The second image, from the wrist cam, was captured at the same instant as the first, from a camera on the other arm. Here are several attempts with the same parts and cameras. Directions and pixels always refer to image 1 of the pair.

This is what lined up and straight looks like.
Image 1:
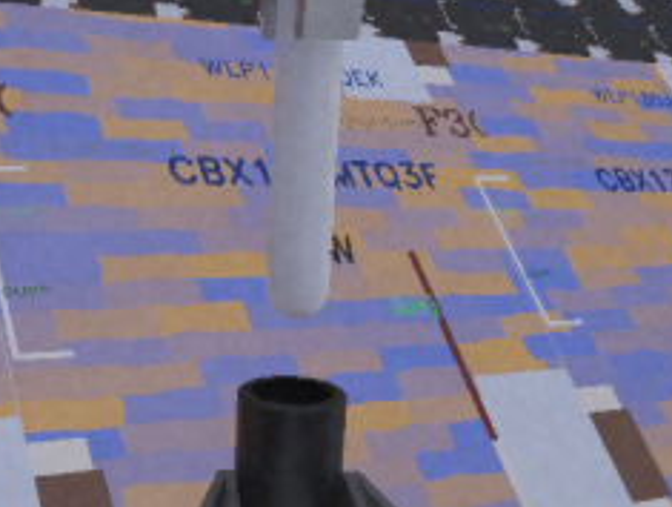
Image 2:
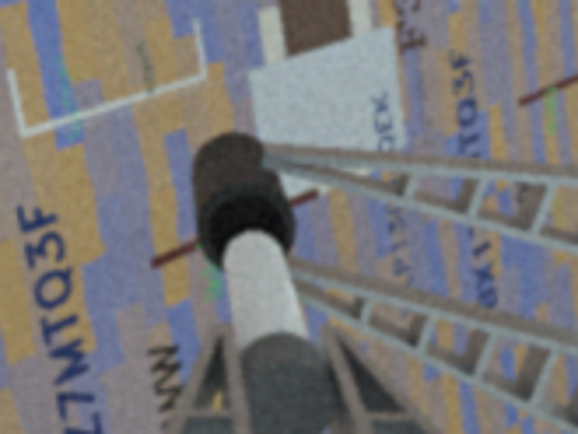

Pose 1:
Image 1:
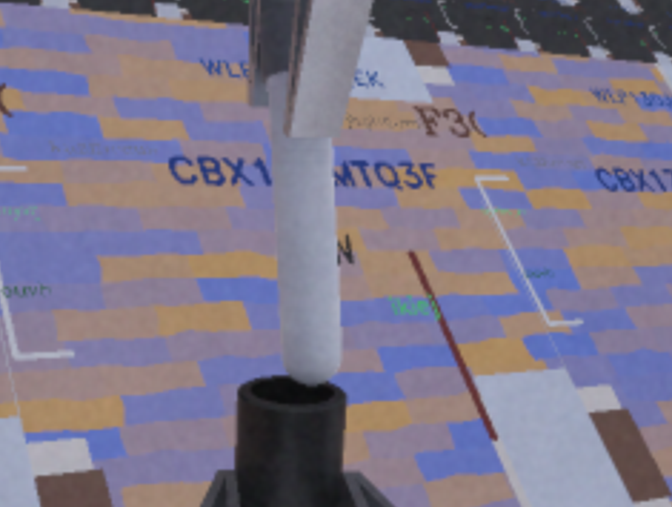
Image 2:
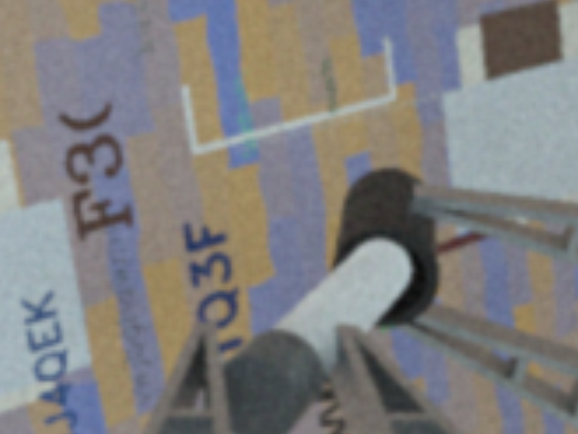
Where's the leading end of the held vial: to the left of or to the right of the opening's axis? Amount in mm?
Right, 3.0 mm

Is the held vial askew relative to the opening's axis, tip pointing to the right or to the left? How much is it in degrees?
Right, 6°

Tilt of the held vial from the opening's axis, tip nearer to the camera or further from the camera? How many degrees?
Nearer, 14°

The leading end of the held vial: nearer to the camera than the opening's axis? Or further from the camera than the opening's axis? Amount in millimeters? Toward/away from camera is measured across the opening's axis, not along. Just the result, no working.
Further, 0.9 mm

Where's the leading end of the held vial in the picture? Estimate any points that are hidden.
(313, 384)

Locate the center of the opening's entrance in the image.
(291, 391)

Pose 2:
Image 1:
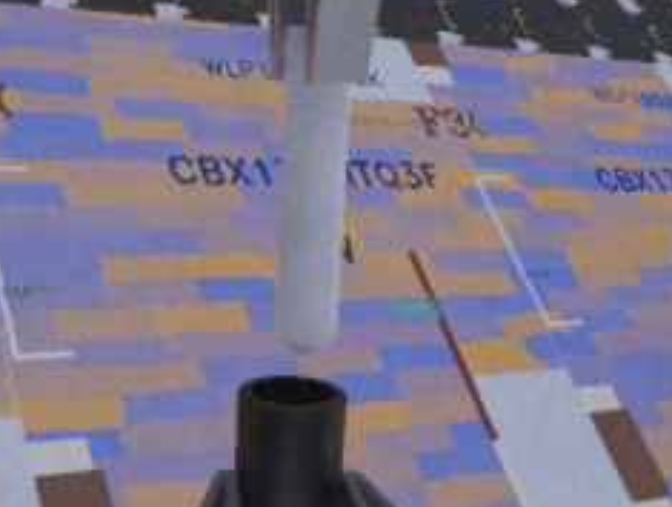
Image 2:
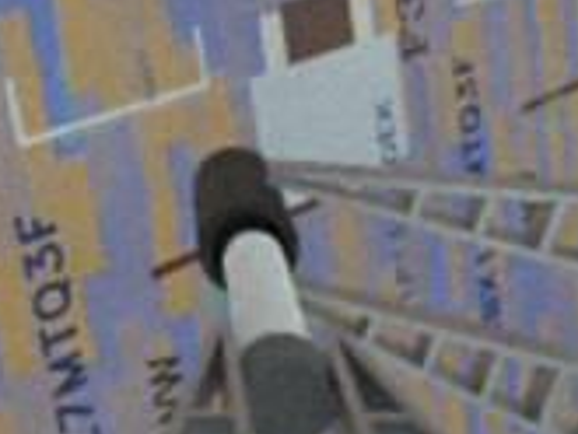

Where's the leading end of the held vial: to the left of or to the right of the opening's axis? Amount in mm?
Right, 1.5 mm

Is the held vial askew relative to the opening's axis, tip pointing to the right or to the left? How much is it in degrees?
0°

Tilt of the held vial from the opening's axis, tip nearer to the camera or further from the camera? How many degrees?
0°

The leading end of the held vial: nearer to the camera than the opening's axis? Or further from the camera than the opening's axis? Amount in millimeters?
Further, 0.7 mm

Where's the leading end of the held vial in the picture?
(304, 351)

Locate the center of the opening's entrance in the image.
(291, 391)
